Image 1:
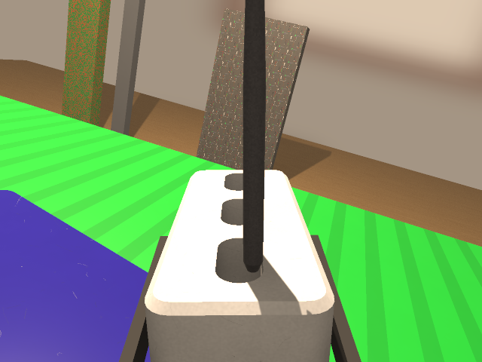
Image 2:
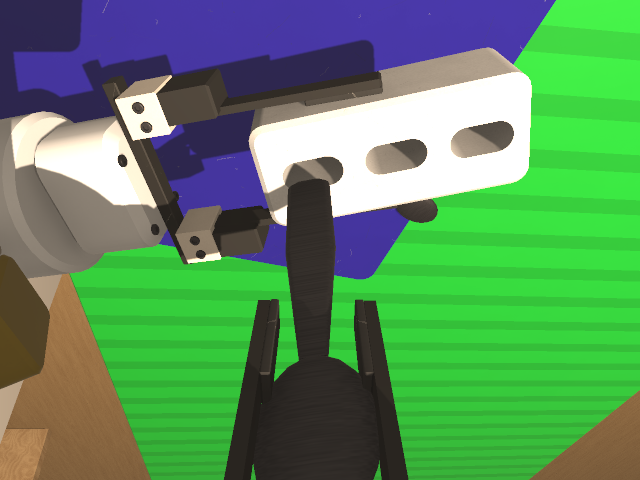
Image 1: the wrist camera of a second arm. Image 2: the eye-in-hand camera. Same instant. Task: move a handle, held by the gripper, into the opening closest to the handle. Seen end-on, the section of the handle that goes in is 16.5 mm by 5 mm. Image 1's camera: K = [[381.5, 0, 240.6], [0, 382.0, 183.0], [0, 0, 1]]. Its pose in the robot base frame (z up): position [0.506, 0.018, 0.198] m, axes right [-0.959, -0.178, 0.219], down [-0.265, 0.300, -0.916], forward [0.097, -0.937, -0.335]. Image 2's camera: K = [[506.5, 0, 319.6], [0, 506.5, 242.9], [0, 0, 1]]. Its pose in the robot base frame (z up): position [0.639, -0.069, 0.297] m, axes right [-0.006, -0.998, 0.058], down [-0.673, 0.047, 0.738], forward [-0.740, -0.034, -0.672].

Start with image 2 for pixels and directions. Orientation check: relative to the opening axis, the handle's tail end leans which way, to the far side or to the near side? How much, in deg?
0 degrees
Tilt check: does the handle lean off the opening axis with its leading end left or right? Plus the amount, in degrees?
0 degrees
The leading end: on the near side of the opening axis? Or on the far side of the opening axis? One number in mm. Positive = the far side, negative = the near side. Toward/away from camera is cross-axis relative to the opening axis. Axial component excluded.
4.0
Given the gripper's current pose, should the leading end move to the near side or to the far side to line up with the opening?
near side
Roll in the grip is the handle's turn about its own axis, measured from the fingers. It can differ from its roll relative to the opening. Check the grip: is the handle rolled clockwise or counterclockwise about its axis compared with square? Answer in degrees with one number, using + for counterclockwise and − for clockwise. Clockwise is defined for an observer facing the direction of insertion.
11
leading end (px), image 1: [252, 262]
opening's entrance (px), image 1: [239, 258]
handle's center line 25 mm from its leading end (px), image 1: [253, 173]
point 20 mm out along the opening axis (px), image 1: [238, 189]
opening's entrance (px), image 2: [313, 173]
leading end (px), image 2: [308, 183]
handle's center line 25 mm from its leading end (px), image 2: [309, 216]
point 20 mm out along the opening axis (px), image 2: [314, 199]
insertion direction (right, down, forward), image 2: [-0.03, -0.57, 0.82]
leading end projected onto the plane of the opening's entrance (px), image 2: [308, 183]
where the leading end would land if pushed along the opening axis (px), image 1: [252, 262]
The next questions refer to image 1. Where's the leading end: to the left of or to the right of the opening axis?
right
